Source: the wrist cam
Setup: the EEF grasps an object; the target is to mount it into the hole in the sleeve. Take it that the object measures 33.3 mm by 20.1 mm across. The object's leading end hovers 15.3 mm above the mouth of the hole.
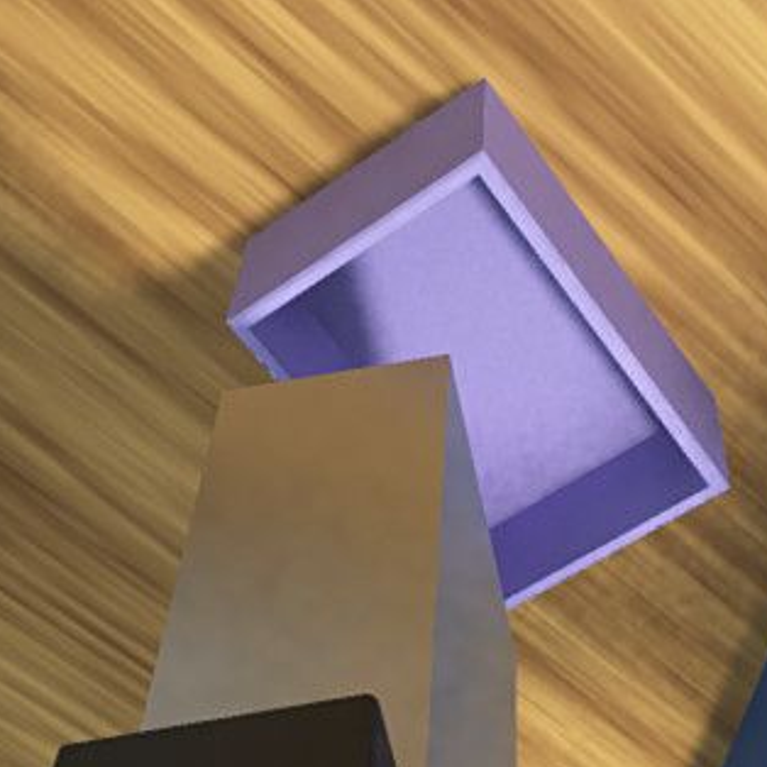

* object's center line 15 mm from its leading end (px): (366, 627)
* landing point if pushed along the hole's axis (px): (385, 442)
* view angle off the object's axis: 34°
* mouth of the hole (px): (484, 409)
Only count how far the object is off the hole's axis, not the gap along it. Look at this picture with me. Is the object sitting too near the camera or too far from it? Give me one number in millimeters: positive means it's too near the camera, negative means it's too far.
-4.4 mm
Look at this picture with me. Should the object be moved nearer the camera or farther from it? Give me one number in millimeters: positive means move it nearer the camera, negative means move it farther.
+4.4 mm
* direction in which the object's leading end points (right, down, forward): [0.04, -0.61, 0.79]
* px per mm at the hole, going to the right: 10.4
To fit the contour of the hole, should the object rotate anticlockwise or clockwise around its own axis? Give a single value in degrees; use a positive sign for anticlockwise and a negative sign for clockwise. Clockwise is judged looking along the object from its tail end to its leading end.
24
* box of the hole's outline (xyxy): [247, 173, 710, 609]
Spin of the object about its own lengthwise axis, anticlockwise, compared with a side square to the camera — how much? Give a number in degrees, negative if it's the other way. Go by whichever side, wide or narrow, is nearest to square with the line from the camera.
17
